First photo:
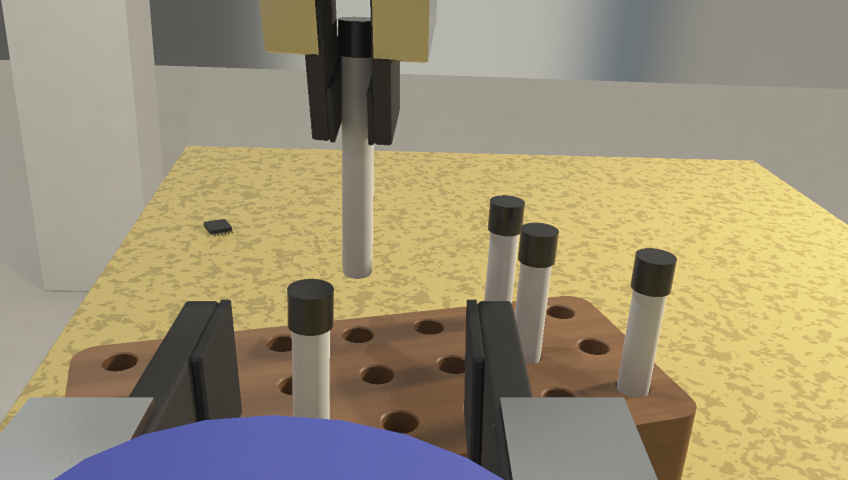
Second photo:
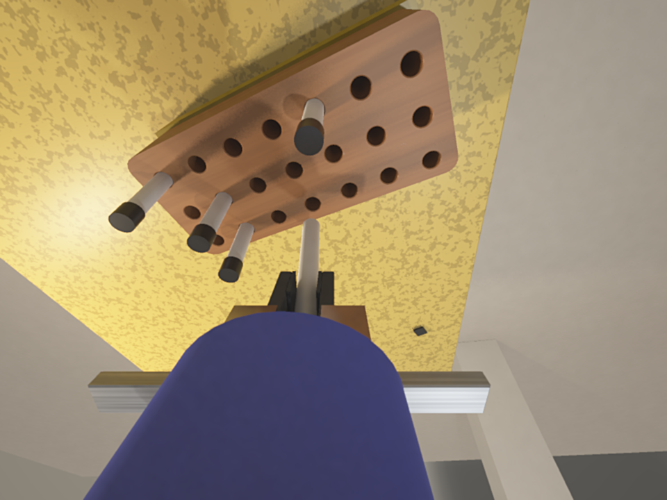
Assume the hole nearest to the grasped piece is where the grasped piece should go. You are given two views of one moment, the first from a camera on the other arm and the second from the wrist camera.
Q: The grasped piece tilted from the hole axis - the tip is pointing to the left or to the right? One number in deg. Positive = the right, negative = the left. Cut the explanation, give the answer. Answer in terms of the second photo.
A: -1.4
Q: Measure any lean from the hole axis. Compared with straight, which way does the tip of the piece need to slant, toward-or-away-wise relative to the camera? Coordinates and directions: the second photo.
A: Away from the camera
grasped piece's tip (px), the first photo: (357, 273)
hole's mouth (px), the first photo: (358, 334)
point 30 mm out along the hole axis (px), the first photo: (359, 259)
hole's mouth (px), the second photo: (312, 204)
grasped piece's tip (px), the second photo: (311, 224)
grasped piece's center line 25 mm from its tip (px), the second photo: (309, 251)
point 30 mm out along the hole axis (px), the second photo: (310, 230)
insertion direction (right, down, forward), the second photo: [0.00, -0.65, 0.76]
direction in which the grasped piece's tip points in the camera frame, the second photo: [-0.02, -0.68, 0.74]
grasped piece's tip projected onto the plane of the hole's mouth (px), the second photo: (313, 203)
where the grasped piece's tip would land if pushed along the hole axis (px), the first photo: (356, 335)
